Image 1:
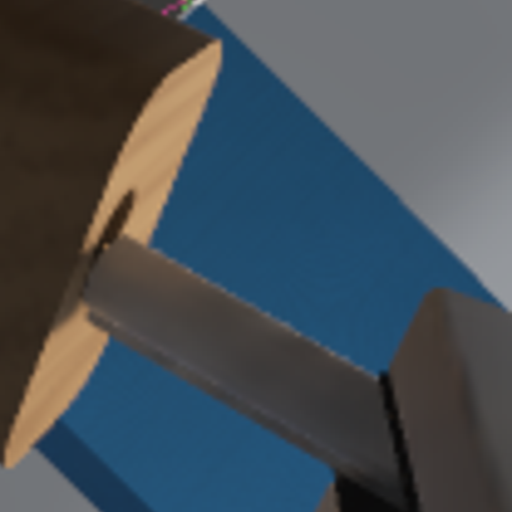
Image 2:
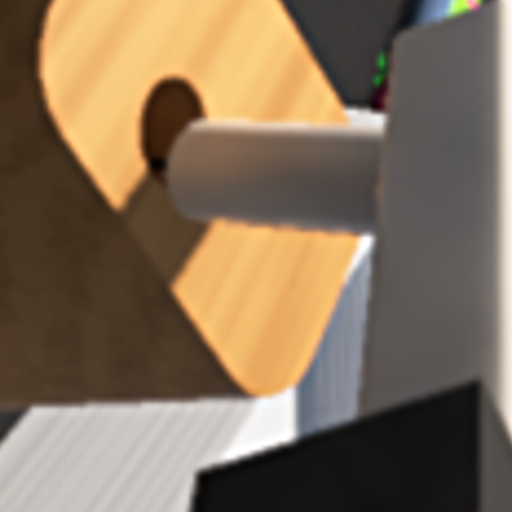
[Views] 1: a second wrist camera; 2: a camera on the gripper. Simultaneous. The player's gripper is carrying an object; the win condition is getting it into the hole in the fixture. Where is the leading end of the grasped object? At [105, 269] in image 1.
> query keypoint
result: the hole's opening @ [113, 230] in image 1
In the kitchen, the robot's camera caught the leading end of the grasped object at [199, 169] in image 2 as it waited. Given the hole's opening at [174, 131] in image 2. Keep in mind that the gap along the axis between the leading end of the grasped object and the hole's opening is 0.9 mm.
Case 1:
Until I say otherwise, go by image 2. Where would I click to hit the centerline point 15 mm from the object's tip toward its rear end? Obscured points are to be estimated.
[319, 176]

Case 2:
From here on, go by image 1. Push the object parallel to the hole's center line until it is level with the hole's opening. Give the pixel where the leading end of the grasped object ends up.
[97, 265]

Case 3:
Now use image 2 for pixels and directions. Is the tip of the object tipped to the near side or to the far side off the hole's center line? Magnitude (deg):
9 degrees to the far side

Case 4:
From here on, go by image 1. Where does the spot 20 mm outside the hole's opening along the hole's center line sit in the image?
[284, 315]

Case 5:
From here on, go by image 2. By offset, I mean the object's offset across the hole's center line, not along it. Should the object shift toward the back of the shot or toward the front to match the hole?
Toward the front

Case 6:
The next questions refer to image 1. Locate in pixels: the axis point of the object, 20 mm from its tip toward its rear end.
[264, 362]

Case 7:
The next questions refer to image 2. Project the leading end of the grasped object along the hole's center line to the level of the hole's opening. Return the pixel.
[191, 169]

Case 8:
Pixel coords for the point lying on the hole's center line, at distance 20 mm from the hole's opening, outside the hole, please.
[358, 109]

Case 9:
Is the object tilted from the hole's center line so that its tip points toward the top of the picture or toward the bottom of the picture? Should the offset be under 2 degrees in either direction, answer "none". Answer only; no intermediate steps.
up
